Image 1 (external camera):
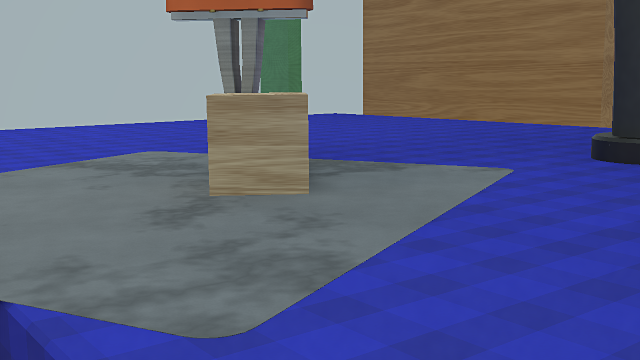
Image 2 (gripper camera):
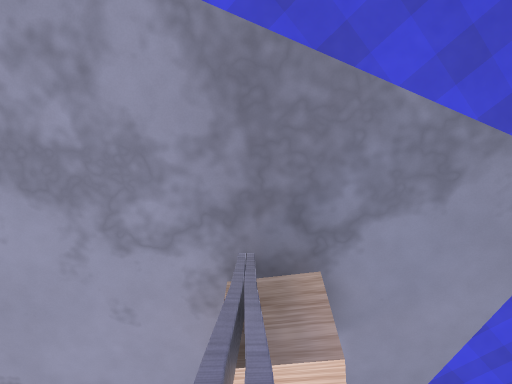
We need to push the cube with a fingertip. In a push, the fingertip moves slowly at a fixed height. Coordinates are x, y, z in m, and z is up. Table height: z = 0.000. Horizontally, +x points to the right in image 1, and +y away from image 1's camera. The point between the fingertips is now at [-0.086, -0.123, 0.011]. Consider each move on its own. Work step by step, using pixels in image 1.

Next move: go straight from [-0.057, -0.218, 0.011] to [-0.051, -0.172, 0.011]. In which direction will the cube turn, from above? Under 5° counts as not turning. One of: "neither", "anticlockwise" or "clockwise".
Center of mass: [260, 140]
Path: [273, 181] to [288, 170]
Looking along the push, its line passes 0.018 m right of the center of mass.
Pushing on the right turns it counterclockwise.
Answer: anticlockwise

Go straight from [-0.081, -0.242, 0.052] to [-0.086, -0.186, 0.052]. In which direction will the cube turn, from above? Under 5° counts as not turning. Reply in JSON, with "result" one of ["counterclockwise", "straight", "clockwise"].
Center of mass: [260, 140]
Path: [227, 115] to [230, 110]
Looking along the push, its line passes 0.019 m left of the center of mass.
Pushing on the left turns it clockwise.
Answer: {"result": "clockwise"}

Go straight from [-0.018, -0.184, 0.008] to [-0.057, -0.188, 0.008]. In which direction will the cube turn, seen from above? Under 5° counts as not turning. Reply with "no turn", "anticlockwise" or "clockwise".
Center of mass: [260, 140]
Path: [338, 176] to [277, 178]
Looking along the push, its line passes 0.019 m left of the center of mass.
Pushing on the left turns it clockwise.
Answer: clockwise

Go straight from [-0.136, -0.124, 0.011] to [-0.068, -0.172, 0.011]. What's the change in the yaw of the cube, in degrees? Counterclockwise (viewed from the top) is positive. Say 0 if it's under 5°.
Center of mass: [260, 140]
Path: [174, 163] to [262, 171]
The line of the push goes through the center of mass.
The fingertip meets that side 38° from head-on, so it slides along it, and the force ends up left of the center of mass.
That turns it clockwise.
Answer: -9

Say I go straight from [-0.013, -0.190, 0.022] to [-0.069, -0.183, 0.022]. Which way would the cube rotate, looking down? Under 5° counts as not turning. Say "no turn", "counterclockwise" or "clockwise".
Center of mass: [260, 140]
Path: [346, 156] to [258, 156]
Looking along the push, its line passes 0.012 m left of the center of mass.
Pushing on the left turns it clockwise.
Answer: clockwise

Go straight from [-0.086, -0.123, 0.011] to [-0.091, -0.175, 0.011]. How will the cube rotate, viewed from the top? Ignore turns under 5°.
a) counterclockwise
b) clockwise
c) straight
Center of mass: [260, 140]
Path: [243, 161] to [227, 171]
Looking along the push, its line passes 0.021 m right of the center of mass.
Pushing on the right turns it counterclockwise.
Answer: a

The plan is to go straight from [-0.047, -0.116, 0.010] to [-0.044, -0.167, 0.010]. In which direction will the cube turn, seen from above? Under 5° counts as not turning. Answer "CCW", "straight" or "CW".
Center of mass: [260, 140]
Path: [297, 161] to [298, 171]
Looking along the push, its line passes 0.025 m left of the center of mass.
Pushing on the left turns it clockwise.
Answer: CW
